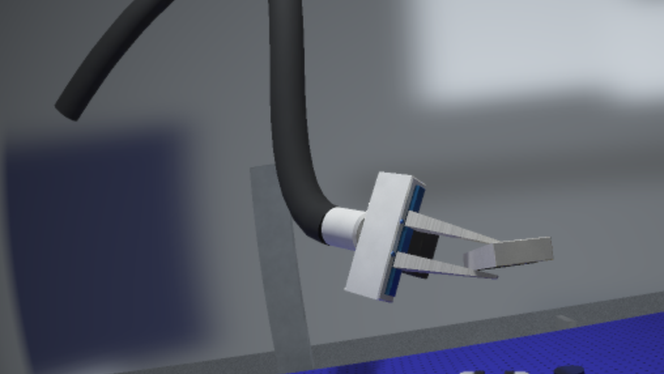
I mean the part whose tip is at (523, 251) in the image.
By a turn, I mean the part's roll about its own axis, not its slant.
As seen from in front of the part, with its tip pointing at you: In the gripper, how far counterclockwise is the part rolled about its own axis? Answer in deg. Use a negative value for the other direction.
23
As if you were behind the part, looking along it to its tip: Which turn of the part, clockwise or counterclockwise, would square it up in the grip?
counterclockwise
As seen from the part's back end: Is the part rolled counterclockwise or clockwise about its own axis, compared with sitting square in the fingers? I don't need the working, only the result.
clockwise
